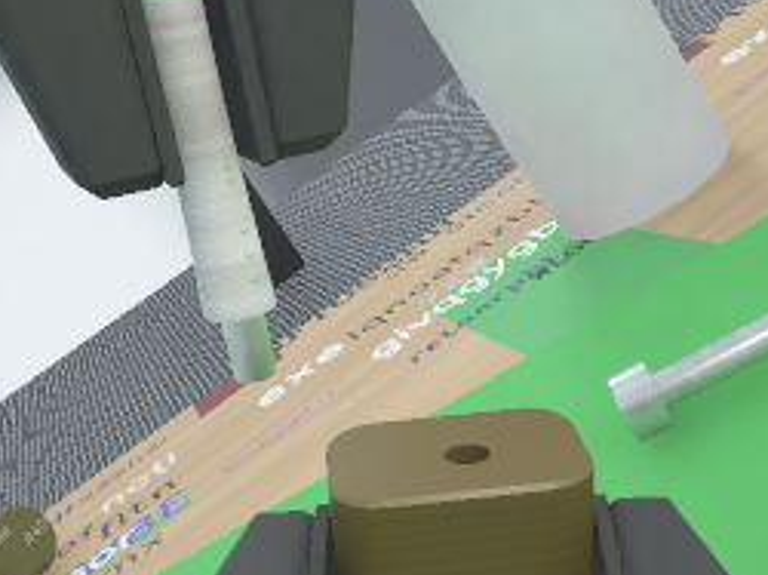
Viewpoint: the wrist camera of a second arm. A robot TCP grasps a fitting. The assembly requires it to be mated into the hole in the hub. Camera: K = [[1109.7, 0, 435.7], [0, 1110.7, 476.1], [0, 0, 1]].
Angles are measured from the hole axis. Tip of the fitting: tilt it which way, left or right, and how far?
5° to the left

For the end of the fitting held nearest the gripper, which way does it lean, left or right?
left

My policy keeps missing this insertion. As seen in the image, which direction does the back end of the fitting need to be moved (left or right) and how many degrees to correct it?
Right, 5 degrees

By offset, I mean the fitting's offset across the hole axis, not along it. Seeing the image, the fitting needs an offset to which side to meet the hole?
The right

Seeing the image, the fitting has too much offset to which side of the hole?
The left

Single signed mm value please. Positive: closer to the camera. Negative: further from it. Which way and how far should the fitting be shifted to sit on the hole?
-1
